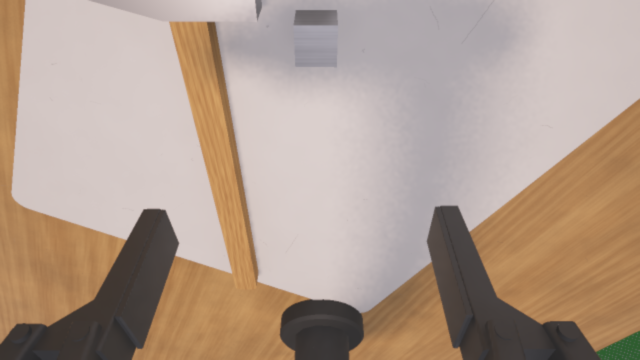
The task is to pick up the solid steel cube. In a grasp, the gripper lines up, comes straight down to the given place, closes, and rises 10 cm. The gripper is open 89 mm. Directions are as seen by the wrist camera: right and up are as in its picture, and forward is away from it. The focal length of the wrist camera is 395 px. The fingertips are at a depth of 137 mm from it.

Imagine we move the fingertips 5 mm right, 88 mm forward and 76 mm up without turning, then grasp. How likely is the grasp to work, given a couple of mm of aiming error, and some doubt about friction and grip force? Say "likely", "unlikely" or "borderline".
borderline
